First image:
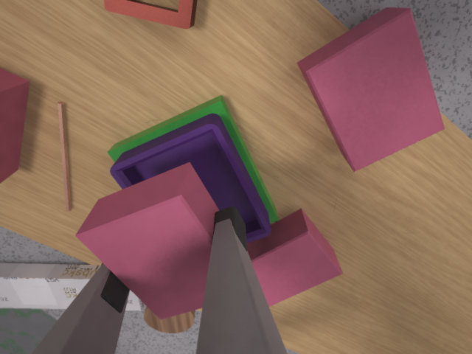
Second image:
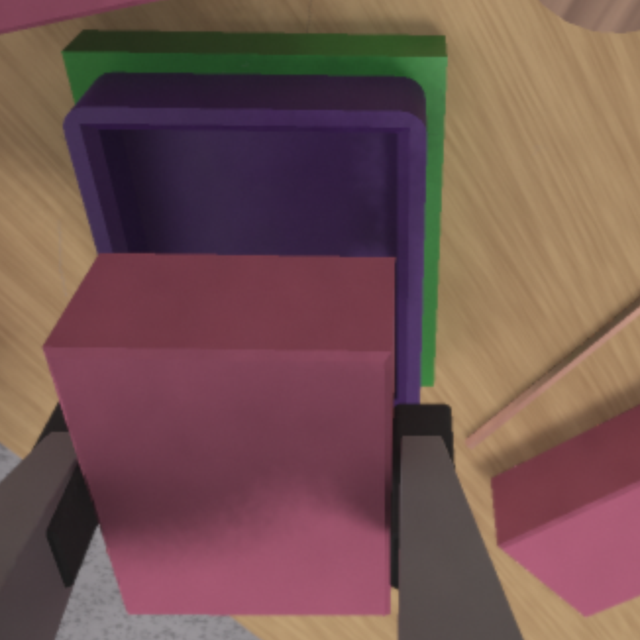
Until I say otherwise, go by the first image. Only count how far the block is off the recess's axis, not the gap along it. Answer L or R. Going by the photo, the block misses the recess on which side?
L
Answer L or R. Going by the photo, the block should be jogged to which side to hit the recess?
R
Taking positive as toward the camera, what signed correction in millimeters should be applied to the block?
-1.7 mm
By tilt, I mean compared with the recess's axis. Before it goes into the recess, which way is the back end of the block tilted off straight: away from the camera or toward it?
The back end is tilted 2° away from the camera.
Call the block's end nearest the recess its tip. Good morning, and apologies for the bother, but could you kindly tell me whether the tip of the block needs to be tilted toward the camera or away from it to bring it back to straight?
Away
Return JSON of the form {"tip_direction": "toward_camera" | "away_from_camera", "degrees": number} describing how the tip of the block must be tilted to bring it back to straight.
{"tip_direction": "away_from_camera", "degrees": 2}
